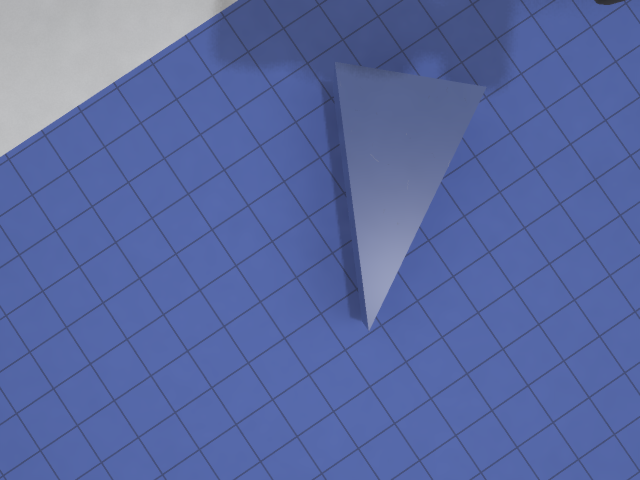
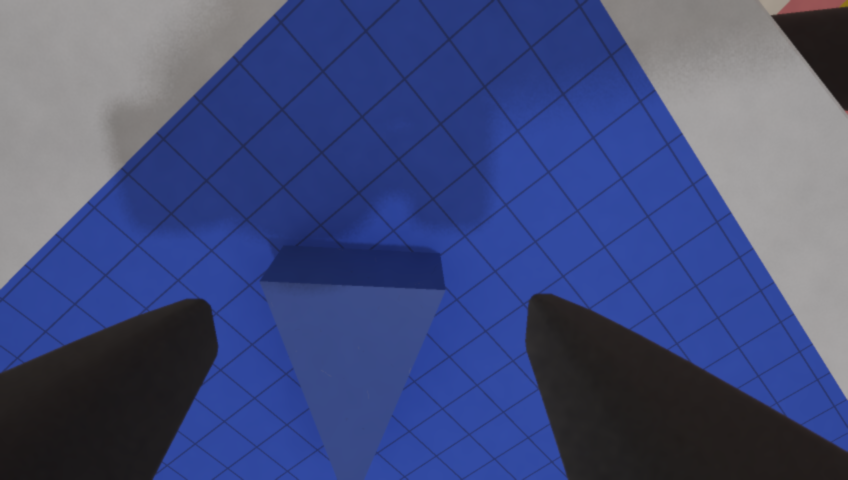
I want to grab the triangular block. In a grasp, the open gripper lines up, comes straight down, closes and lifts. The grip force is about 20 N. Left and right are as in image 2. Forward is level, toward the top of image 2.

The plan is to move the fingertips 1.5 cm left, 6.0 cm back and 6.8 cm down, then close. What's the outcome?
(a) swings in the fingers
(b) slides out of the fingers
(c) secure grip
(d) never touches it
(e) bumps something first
c

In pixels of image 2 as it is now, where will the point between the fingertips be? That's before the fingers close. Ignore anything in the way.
(354, 364)

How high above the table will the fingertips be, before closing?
1.7 cm
